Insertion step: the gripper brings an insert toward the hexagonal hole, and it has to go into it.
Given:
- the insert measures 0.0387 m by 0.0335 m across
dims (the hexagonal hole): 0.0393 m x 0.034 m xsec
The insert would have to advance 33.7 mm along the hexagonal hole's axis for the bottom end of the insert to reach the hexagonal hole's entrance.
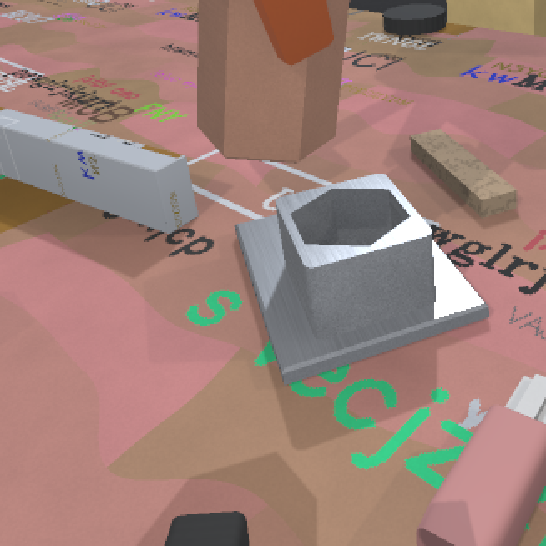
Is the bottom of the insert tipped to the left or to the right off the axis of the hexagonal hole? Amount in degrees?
left, 11 degrees

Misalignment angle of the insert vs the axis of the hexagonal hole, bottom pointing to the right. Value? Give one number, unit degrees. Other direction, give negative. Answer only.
-11

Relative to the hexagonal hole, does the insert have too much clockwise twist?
No.

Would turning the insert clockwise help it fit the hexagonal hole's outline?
Yes.

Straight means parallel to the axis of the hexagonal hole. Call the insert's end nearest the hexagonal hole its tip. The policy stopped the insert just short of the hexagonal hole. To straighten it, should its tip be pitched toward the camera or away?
Its tip should be pitched toward the camera.

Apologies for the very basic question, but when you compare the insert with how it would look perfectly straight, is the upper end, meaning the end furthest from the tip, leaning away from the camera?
No

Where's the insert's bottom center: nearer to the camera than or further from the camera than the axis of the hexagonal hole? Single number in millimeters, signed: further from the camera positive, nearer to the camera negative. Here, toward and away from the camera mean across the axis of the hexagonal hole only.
-6.0

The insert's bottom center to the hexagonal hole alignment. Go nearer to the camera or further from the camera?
further

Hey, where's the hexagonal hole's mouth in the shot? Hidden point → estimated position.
(349, 215)

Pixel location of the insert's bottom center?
(266, 134)

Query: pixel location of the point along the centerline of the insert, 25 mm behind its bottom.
(271, 52)

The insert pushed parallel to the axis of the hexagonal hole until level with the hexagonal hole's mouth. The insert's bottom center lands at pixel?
(282, 235)
